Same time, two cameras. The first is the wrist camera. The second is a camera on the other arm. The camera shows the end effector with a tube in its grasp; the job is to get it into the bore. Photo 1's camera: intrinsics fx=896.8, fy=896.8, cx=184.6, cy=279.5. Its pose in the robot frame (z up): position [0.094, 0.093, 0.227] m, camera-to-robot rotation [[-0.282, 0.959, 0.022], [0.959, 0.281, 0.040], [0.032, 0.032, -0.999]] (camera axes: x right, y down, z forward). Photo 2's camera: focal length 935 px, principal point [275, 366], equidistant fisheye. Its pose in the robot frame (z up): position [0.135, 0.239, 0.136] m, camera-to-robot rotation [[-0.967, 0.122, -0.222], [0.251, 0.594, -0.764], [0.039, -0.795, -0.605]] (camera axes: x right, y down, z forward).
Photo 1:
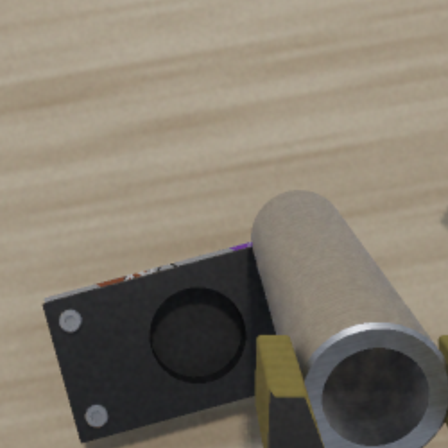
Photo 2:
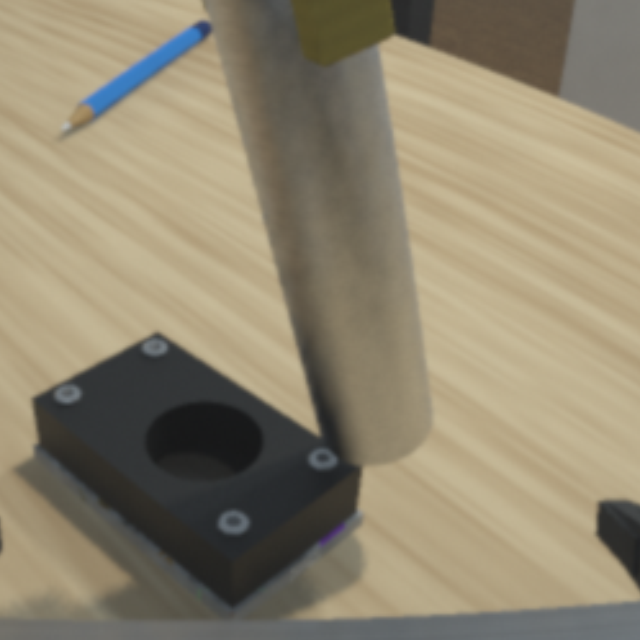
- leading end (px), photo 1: [297, 235]
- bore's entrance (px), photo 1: [197, 335]
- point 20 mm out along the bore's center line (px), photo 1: [202, 344]
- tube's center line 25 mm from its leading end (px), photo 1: [312, 267]
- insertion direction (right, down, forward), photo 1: [-0.03, -0.03, 1.00]
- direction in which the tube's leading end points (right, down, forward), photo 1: [0.00, -0.30, 0.96]
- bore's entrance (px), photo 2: [204, 439]
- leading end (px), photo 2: [375, 421]
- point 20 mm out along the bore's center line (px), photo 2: [203, 355]
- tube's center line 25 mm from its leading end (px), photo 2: [355, 317]
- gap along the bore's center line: 11.5 mm
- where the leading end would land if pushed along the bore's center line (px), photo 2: [369, 467]
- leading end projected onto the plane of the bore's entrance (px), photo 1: [289, 236]

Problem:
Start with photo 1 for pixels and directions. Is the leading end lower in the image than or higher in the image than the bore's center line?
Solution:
higher

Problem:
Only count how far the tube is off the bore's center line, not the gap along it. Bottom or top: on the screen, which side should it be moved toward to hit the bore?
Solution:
bottom

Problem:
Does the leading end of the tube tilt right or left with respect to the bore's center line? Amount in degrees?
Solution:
right, 2 degrees

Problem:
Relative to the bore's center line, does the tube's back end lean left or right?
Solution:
left

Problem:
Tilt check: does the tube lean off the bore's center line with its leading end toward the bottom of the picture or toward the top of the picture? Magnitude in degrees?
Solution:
up, 15 degrees

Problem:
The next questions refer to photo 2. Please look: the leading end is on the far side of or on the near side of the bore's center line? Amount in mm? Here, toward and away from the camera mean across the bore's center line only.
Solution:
near side, 5.0 mm

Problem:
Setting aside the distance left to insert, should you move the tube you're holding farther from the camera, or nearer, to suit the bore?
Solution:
Farther
